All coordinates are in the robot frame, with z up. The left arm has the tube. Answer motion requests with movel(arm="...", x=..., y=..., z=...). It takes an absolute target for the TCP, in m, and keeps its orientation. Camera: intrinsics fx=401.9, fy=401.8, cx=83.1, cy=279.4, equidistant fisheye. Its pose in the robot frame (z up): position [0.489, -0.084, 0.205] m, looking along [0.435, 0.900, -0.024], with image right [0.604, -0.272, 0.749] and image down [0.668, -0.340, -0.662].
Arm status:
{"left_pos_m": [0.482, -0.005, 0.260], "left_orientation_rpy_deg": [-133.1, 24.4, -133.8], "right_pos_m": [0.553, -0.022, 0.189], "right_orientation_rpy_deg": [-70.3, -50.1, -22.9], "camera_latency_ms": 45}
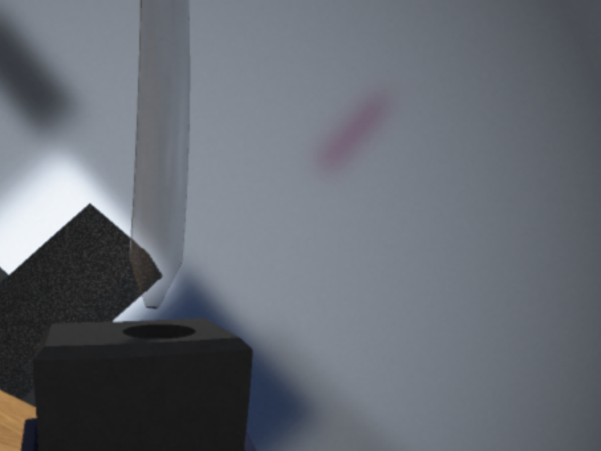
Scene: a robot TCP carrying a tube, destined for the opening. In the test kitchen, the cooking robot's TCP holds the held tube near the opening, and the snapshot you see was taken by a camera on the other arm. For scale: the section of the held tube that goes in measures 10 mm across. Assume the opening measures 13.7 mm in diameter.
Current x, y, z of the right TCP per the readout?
[0.553, -0.022, 0.189]

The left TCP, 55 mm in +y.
movel(arm="left", x=0.482, y=0.050, z=0.260)
